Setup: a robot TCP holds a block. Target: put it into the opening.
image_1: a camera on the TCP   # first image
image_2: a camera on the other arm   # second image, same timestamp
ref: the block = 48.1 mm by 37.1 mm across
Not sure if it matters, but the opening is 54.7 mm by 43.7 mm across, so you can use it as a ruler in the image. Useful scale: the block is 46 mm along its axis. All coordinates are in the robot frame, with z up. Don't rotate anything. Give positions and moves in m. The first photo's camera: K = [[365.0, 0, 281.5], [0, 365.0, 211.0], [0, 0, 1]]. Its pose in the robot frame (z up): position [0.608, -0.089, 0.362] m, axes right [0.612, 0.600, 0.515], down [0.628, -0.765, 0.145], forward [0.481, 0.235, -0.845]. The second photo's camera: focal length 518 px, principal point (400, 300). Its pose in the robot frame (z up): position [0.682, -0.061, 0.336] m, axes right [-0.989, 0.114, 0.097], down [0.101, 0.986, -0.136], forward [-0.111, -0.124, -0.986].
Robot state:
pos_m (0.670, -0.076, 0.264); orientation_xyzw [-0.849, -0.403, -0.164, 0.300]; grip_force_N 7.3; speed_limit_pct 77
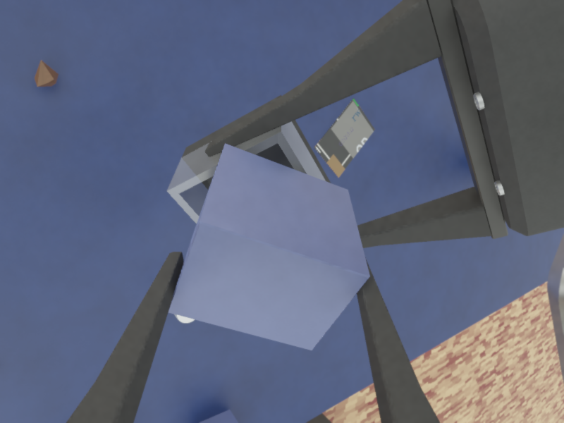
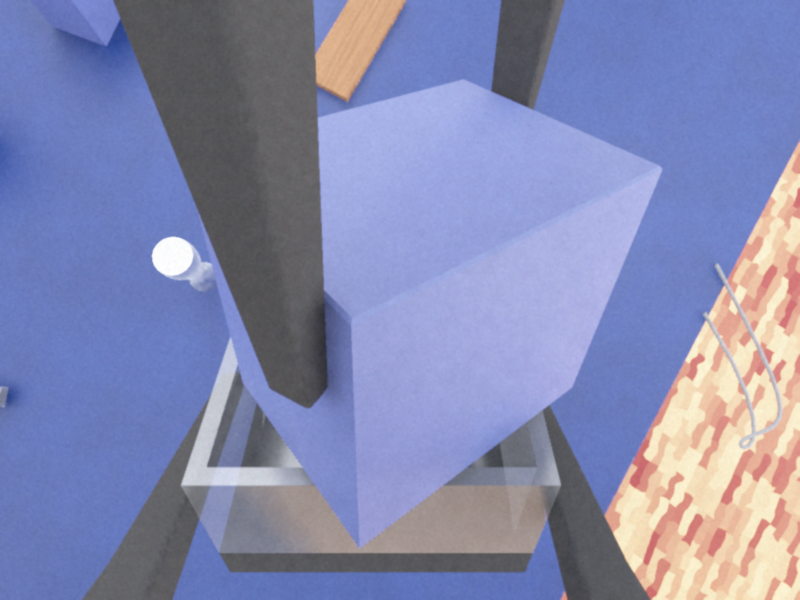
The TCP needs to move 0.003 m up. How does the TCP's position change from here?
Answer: (0.000, 0.000, 0.003)
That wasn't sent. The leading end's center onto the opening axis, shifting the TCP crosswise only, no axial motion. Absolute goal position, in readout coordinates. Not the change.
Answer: (0.675, -0.082, 0.259)
